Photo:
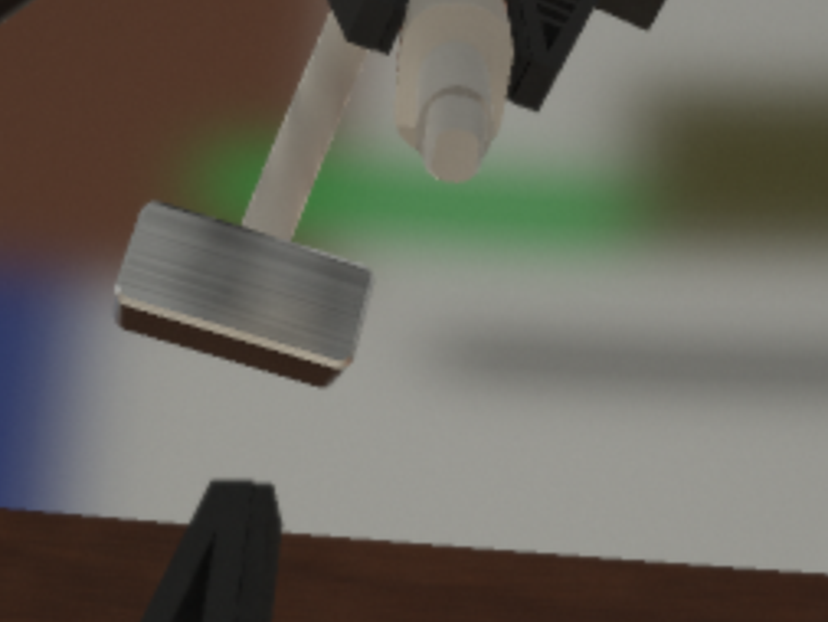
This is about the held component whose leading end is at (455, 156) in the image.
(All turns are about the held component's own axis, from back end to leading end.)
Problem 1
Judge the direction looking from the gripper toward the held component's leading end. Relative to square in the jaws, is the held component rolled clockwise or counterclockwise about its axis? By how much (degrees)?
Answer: clockwise, 16°

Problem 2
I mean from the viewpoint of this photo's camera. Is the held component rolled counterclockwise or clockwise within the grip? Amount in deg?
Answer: counterclockwise, 16°

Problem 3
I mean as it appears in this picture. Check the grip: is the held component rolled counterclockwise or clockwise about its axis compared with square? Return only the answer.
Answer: counterclockwise

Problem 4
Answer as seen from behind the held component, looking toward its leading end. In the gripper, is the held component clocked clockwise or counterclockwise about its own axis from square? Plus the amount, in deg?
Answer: clockwise, 16°

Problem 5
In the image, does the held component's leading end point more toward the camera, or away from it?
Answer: toward
